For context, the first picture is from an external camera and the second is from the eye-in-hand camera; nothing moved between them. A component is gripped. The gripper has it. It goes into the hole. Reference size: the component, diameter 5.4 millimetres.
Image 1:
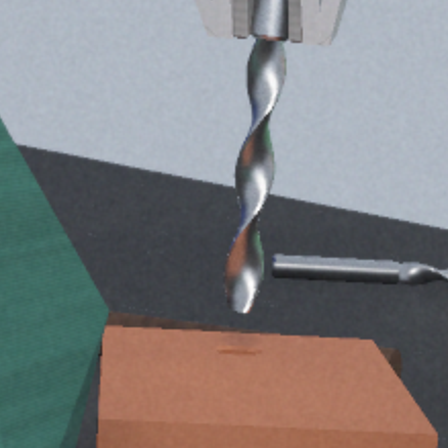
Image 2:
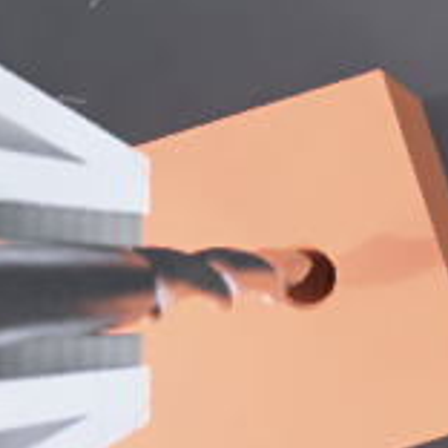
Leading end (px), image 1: (239, 309)
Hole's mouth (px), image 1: (236, 350)
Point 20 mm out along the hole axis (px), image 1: (246, 203)
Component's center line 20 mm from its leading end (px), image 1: (255, 162)
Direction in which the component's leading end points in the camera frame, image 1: [-0.11, 0.99, 0.05]
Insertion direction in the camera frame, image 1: [-0.07, 0.99, 0.09]
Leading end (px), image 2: (287, 275)
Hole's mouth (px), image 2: (306, 276)
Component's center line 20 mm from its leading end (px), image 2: (212, 280)
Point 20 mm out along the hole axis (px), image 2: (227, 273)
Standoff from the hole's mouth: 5.5 mm
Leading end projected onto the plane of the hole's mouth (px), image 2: (306, 275)
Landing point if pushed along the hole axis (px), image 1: (236, 350)
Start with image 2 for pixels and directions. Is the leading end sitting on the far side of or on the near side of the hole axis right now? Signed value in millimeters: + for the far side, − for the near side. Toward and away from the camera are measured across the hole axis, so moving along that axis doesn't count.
0.0
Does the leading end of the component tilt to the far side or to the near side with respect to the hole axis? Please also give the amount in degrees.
3° to the far side
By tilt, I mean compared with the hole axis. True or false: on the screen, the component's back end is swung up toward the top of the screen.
False
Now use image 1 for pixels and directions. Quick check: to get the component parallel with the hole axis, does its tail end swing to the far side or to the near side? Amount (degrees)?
2° to the near side
